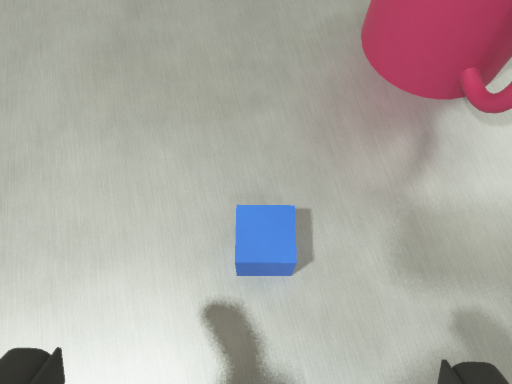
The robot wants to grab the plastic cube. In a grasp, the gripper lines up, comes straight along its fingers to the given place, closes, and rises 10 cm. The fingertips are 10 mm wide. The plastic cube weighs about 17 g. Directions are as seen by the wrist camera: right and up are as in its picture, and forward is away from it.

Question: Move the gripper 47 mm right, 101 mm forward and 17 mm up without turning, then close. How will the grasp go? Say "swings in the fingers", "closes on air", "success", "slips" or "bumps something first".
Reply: bumps something first
